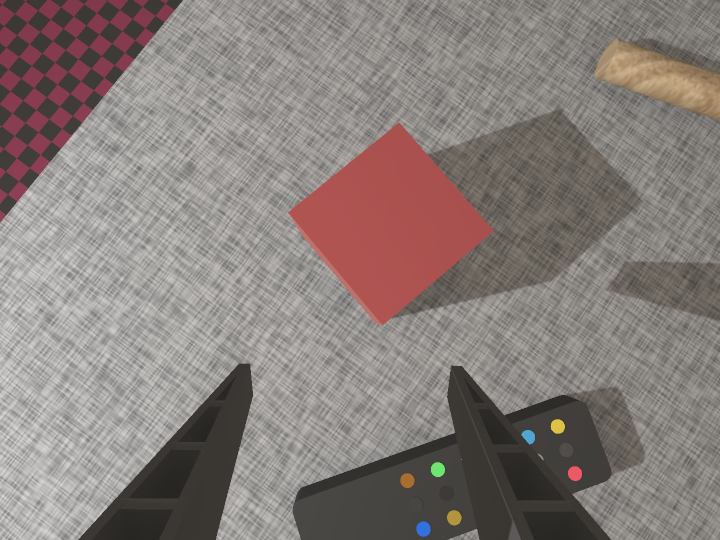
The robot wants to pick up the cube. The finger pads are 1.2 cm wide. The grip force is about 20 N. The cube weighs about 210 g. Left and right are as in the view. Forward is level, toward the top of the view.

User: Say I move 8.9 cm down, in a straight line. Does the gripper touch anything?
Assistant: No.

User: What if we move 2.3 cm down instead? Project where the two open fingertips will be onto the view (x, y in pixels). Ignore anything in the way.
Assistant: (265, 370) and (435, 372)

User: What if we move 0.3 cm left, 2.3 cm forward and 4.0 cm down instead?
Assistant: (267, 305) and (418, 307)

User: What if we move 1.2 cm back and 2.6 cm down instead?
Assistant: (268, 402) and (435, 403)

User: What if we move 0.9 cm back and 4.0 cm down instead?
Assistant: (274, 387) and (427, 388)

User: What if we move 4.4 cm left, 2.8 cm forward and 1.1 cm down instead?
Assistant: (126, 290) and (307, 292)

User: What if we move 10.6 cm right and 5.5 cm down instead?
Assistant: (528, 360) and (667, 362)

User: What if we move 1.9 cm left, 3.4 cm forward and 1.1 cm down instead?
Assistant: (205, 272) and (384, 274)

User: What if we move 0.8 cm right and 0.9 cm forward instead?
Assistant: (277, 349) and (473, 351)
